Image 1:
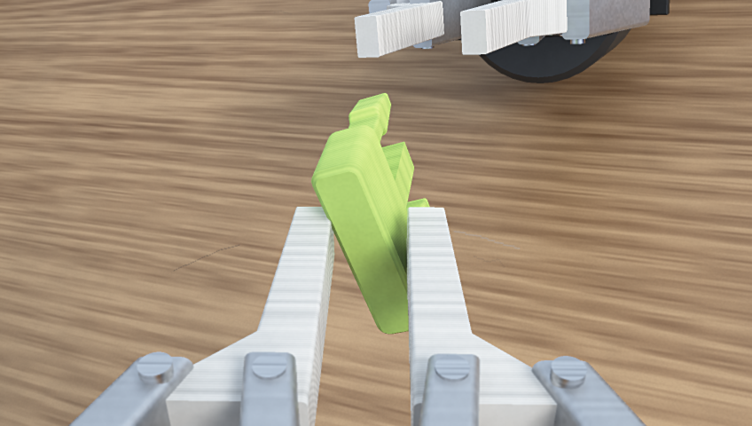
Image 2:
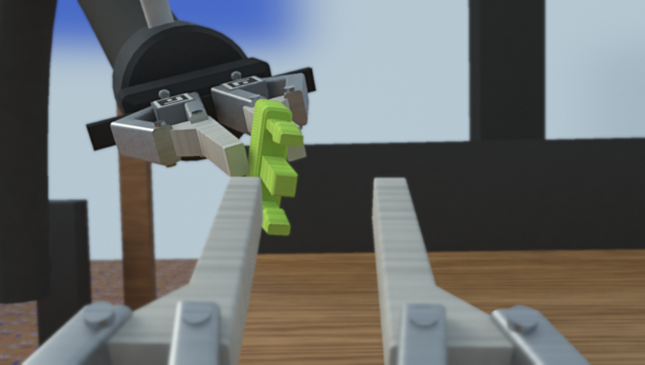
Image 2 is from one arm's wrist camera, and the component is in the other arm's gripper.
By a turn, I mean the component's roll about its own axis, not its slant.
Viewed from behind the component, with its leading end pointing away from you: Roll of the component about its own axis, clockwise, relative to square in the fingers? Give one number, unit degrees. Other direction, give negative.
-20
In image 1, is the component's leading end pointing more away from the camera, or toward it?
away
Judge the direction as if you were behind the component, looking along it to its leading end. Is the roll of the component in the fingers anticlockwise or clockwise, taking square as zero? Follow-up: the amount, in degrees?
20° anticlockwise
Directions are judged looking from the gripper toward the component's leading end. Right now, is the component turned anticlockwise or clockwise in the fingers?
anticlockwise
